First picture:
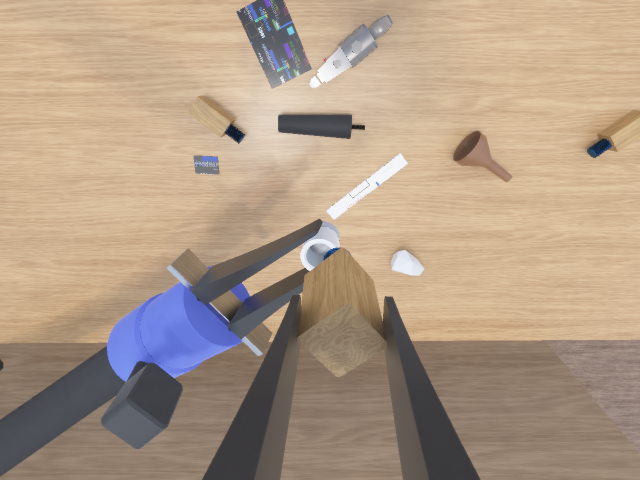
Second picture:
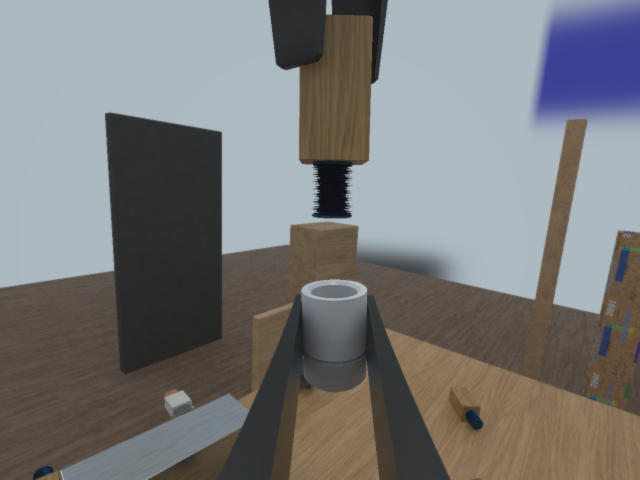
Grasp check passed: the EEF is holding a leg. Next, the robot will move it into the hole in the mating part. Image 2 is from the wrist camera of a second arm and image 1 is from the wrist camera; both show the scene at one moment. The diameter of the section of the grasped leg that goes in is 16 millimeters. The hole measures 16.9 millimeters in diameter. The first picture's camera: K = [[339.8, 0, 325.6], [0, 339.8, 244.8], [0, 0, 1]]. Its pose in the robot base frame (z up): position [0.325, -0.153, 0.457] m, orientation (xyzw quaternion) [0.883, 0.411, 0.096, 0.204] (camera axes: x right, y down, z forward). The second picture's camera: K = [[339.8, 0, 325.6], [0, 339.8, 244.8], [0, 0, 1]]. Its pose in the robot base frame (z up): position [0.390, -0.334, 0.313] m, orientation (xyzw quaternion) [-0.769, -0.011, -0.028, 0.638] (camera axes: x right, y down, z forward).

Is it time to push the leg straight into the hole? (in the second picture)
No. Move the leg 0.6 mm to the right and 14.8 mm nearer to the camera. Then slide it straight in.
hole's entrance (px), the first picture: (319, 256)
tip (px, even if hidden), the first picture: (337, 260)
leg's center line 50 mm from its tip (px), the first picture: (341, 315)
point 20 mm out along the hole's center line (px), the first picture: (317, 272)
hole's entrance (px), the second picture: (334, 289)
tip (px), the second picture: (331, 216)
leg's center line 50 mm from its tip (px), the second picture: (334, 79)
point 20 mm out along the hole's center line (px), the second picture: (333, 233)
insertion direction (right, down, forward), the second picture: [0.01, 0.98, 0.19]
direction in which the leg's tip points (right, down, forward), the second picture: [-0.01, 0.99, 0.16]
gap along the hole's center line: 24.2 mm
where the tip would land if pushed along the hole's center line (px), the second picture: (332, 277)
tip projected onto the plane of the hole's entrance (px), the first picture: (338, 242)
